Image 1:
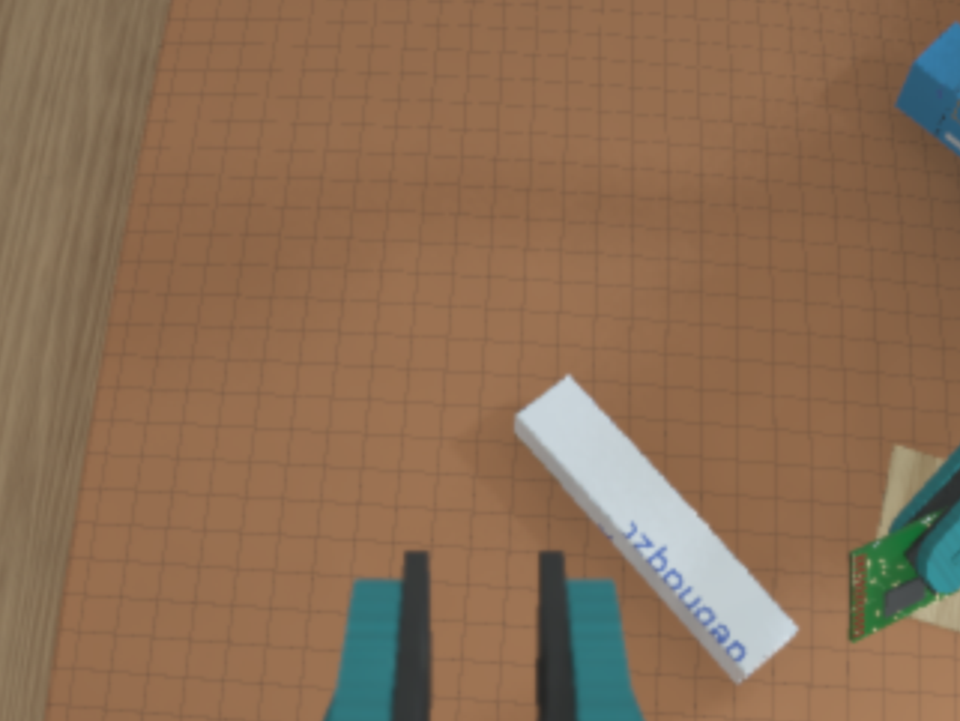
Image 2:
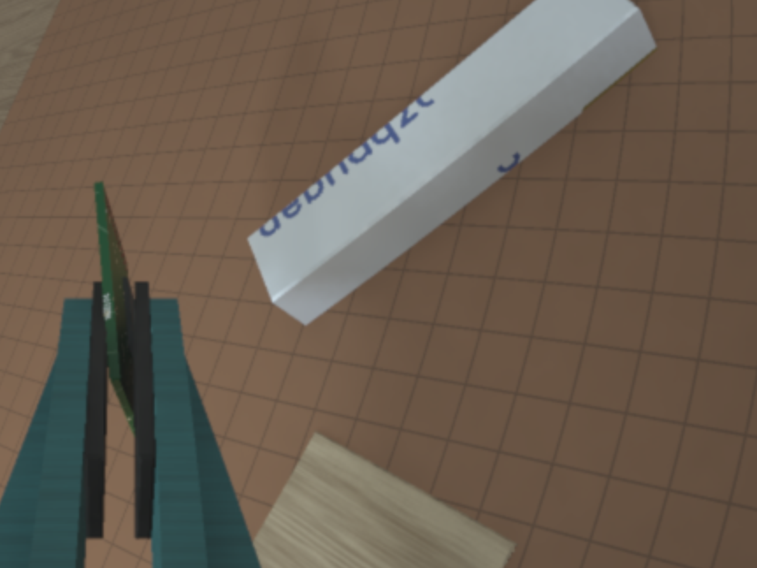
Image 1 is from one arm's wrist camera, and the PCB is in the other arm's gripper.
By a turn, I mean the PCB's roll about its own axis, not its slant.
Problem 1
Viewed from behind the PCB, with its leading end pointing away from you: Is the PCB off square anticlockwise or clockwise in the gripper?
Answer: anticlockwise

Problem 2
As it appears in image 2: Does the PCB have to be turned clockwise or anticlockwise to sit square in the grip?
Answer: clockwise

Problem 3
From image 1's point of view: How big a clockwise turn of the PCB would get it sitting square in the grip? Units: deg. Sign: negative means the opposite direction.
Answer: -9
